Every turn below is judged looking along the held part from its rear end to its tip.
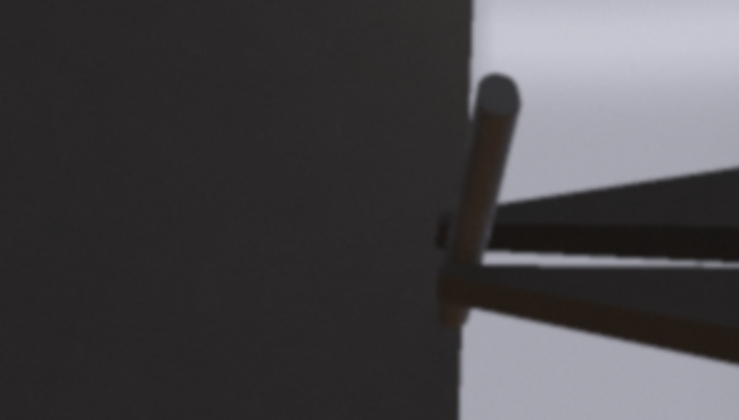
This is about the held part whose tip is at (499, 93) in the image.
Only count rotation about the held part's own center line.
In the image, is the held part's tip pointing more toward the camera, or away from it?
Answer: Toward

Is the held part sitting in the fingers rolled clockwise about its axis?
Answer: Yes
